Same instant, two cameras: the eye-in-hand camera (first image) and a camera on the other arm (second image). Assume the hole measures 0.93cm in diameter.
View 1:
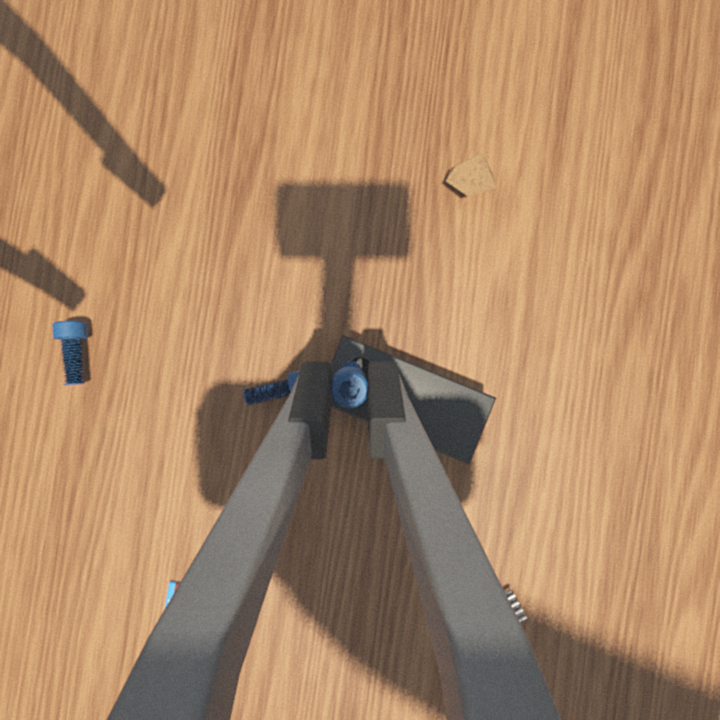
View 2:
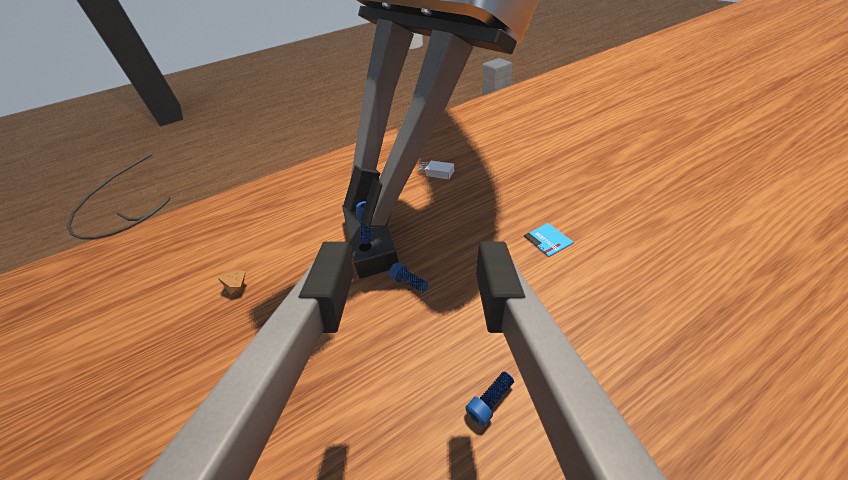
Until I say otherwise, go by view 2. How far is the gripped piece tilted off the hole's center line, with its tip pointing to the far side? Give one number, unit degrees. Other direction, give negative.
-5
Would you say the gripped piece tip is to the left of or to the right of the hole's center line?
right
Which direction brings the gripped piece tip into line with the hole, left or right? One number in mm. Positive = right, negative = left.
-1.9
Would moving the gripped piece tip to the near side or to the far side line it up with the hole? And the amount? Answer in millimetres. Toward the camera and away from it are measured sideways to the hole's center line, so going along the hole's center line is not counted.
far side, 2.9 mm
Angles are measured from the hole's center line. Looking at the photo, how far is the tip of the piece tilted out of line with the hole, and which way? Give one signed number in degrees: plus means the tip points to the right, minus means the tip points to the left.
-12°
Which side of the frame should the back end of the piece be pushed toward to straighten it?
Left
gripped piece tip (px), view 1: (351, 370)
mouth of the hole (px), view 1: (360, 368)
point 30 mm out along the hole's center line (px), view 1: (359, 367)
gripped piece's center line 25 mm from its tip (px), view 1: (349, 387)
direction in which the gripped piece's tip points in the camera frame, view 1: [0.00, -0.20, 0.98]
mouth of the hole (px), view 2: (365, 246)
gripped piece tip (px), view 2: (366, 240)
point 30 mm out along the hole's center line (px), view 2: (355, 214)
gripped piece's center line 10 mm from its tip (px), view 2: (366, 228)
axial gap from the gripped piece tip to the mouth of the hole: 8.0 mm
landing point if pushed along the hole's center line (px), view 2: (368, 248)
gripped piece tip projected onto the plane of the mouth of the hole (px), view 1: (351, 370)
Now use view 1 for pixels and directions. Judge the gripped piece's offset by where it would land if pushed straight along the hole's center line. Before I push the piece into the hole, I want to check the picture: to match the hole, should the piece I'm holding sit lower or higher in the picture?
higher
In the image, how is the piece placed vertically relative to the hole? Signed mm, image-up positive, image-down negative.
-0.8 mm
